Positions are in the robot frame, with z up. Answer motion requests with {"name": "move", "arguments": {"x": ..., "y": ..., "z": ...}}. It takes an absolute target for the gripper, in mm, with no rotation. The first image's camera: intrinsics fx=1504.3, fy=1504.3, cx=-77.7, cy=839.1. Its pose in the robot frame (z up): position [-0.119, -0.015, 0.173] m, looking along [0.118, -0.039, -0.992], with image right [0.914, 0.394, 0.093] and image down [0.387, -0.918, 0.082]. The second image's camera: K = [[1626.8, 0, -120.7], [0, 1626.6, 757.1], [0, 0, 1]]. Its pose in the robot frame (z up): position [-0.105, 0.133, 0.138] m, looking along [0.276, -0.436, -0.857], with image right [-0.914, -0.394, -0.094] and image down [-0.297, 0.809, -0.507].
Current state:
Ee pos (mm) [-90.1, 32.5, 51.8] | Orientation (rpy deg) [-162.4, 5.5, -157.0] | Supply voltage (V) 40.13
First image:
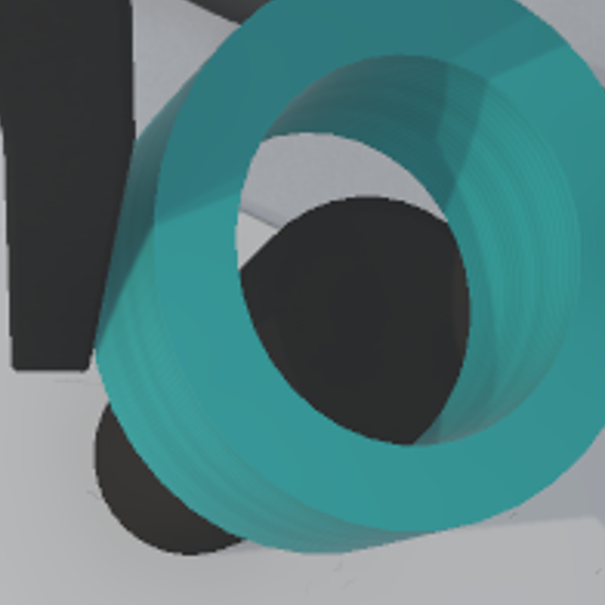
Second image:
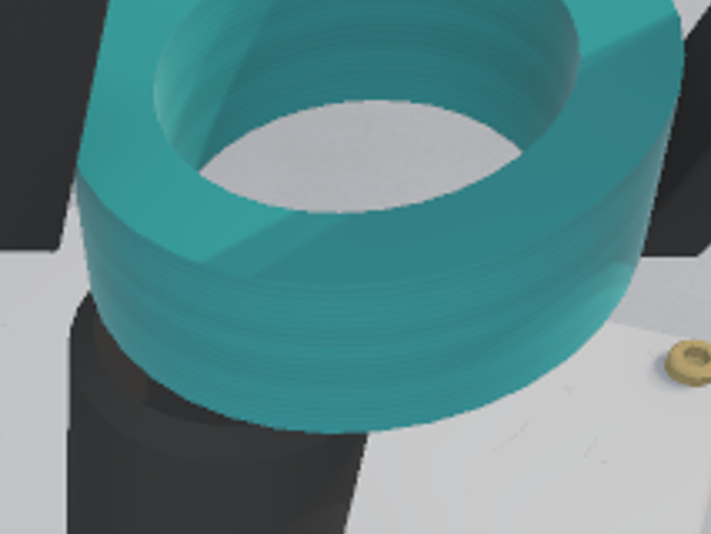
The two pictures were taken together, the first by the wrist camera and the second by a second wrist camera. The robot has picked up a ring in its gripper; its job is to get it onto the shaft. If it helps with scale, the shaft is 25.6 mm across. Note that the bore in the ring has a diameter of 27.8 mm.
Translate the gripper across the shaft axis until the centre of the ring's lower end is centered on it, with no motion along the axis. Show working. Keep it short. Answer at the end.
Now at [-90.1, 32.5, 51.8]
Move by [7.9, 3.5, 0.0]
x: -90.1 + 7.9 = -82.2
y: 32.5 + 3.5 = 36.0
z: 51.8 + 0.0 = 51.8
=> {"name": "move", "arguments": {"x": -82.2, "y": 36.0, "z": 51.8}}
